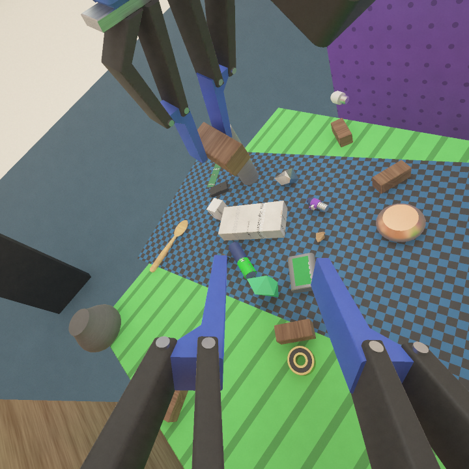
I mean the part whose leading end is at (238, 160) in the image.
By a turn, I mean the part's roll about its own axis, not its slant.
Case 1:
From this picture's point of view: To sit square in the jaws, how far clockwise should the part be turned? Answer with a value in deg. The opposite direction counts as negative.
17
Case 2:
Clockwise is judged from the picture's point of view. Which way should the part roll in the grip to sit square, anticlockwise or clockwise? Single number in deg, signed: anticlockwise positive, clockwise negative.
-17
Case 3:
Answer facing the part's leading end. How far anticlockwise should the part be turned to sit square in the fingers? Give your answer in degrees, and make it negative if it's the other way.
-17
